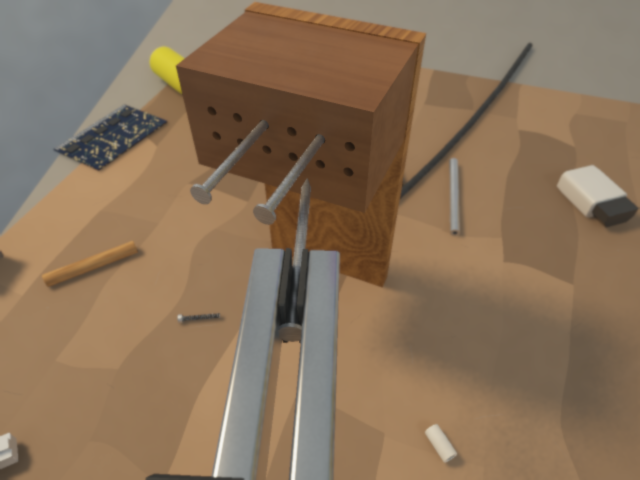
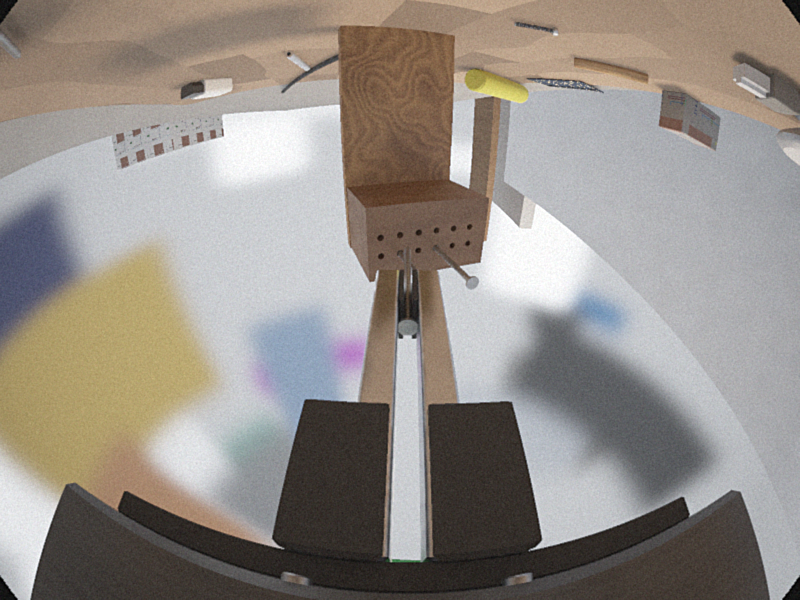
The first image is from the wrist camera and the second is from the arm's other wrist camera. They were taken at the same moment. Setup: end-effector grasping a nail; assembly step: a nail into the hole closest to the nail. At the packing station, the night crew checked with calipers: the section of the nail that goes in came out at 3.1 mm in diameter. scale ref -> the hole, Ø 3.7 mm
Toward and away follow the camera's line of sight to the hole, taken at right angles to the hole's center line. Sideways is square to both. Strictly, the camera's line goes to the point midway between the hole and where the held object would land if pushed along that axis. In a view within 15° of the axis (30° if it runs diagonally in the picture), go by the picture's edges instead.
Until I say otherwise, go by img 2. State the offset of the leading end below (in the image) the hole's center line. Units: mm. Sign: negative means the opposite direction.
1.7
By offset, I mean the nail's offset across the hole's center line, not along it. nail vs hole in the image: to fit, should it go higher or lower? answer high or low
high
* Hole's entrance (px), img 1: (320, 164)
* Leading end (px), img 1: (307, 178)
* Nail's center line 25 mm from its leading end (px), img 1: (301, 231)
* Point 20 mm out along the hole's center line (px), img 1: (295, 199)
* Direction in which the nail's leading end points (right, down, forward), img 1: [0.04, -0.73, 0.68]
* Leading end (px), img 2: (407, 246)
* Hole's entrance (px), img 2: (400, 235)
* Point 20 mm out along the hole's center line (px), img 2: (414, 250)
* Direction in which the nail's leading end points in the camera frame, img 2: [0.02, -0.58, 0.81]
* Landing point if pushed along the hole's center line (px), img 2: (400, 238)
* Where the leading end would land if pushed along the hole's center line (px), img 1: (320, 160)
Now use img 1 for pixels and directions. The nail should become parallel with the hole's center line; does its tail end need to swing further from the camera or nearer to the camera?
Further
